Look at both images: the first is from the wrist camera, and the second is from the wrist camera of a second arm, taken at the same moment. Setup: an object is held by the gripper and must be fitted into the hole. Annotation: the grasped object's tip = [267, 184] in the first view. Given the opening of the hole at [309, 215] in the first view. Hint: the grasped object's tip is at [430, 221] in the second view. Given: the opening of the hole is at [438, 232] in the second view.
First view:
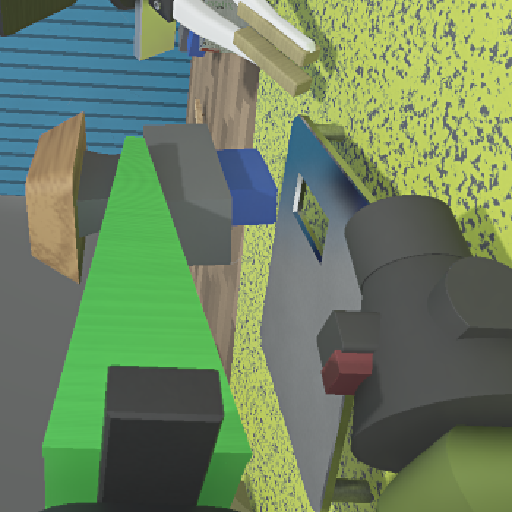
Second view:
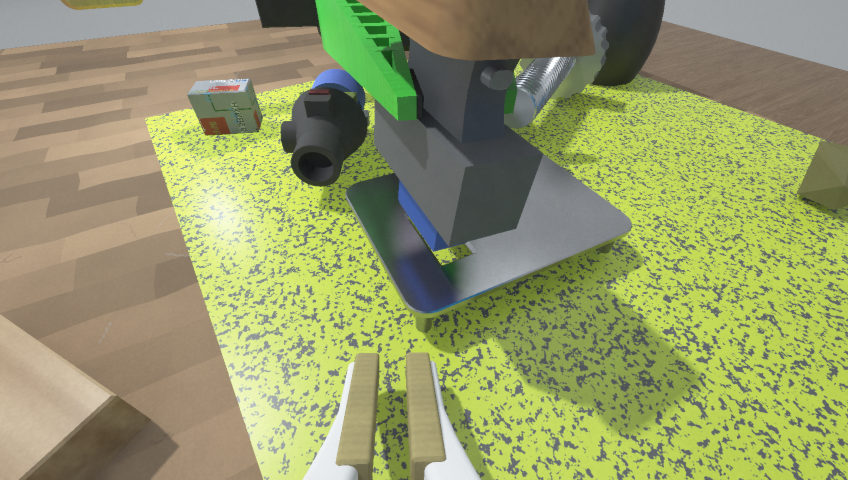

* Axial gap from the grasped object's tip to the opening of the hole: 11.3 mm
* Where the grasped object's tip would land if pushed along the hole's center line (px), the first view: [306, 186]
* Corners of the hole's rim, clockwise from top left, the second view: [407, 214], [436, 205], [473, 251], [441, 263]
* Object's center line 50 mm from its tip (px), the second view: [459, 31]
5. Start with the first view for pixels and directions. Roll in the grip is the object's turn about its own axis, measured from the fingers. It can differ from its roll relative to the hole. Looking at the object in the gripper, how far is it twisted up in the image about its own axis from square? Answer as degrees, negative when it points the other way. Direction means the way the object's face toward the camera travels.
+16.5
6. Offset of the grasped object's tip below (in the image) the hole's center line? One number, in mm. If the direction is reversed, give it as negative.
-8.0
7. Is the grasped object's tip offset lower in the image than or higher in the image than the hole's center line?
Higher
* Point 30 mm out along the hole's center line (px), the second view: [443, 152]
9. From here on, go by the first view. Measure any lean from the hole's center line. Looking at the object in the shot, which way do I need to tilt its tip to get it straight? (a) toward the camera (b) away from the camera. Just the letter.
b
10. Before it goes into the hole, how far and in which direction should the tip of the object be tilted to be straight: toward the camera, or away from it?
2.8° away from the camera
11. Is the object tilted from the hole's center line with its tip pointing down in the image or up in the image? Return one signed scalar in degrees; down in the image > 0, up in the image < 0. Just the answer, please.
-4.8
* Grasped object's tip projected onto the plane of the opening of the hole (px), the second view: [429, 248]
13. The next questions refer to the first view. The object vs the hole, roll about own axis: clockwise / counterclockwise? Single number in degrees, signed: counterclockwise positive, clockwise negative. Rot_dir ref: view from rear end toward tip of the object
-0.8
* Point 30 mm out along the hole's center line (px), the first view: [201, 210]
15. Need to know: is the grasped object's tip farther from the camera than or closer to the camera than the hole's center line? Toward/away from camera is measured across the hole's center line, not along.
Farther
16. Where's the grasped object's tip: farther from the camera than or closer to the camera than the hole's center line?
Farther
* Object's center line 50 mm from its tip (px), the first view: [89, 190]
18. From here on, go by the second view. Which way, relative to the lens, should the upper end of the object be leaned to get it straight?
Toward the lens
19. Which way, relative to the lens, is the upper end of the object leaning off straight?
Away from the lens
